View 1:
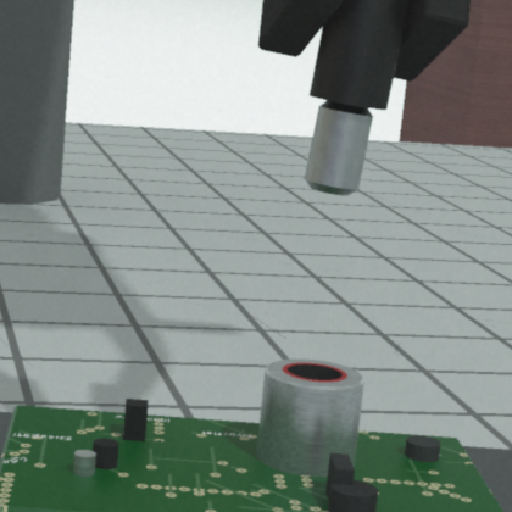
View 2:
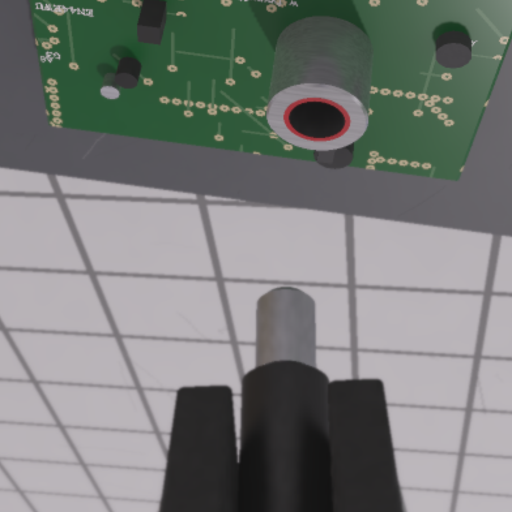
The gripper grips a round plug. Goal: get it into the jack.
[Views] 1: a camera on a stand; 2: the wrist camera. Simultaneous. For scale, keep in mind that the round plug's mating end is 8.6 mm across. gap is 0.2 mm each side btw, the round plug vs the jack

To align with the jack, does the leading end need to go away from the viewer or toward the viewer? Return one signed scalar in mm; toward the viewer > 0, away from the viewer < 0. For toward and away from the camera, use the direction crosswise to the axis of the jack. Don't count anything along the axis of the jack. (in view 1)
-4.6

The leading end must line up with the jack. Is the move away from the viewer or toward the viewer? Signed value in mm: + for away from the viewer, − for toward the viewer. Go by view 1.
4.6

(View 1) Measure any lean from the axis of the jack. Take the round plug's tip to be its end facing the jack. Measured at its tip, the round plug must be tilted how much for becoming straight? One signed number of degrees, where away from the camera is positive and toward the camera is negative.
+3°

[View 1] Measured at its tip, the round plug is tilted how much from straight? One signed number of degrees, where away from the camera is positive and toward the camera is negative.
-3°

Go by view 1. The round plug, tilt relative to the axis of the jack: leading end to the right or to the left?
Left
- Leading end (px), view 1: (329, 191)
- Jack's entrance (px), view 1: (314, 372)
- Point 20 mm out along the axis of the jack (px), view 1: (327, 252)
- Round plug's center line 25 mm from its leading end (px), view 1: (362, 31)
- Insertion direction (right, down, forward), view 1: [-0.08, 0.97, 0.23]
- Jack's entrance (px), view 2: (316, 119)
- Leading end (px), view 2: (285, 297)
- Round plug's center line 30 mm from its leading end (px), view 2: (285, 494)
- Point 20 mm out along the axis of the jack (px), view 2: (305, 222)
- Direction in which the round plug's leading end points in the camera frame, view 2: [0.00, -0.80, 0.60]
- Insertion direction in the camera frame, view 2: [0.10, -0.81, 0.57]
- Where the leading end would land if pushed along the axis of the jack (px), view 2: (305, 136)
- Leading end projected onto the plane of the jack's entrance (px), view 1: (309, 379)

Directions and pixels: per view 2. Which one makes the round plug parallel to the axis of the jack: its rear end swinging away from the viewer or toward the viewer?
Away

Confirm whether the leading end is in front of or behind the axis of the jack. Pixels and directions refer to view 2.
Behind

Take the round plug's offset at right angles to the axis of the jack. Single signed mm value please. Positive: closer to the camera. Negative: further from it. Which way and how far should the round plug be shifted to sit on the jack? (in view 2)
4.4
